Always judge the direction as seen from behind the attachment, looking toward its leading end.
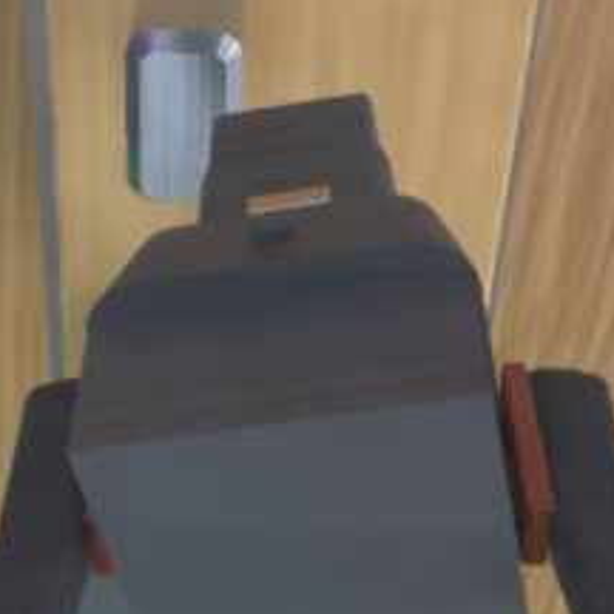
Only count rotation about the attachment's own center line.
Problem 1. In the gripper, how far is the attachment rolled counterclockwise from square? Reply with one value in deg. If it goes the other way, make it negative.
10

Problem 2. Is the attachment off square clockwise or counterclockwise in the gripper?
Counterclockwise
